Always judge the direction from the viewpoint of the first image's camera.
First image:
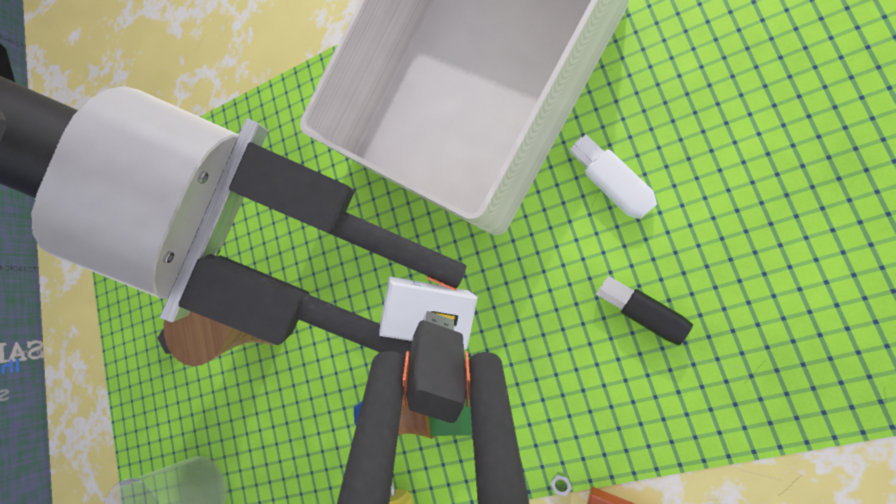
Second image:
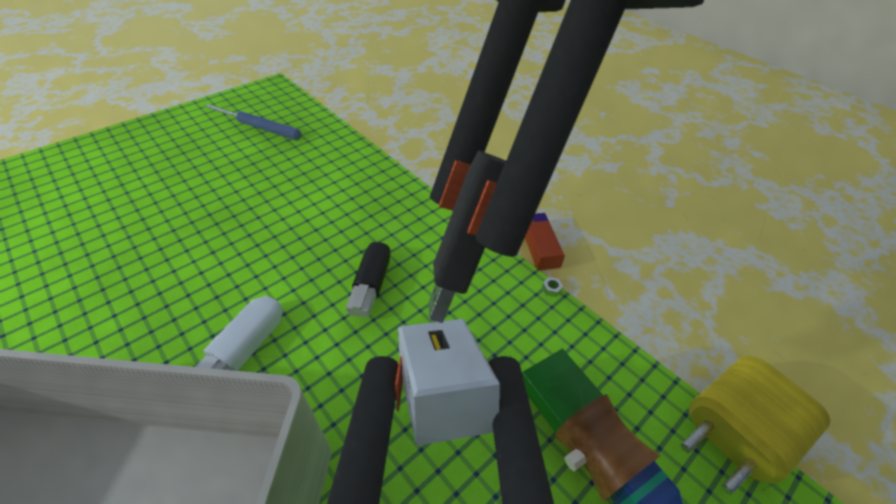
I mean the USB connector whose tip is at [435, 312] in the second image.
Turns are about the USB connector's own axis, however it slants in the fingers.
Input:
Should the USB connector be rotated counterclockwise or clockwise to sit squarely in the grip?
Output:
Counterclockwise
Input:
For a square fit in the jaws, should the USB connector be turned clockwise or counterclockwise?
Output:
Counterclockwise
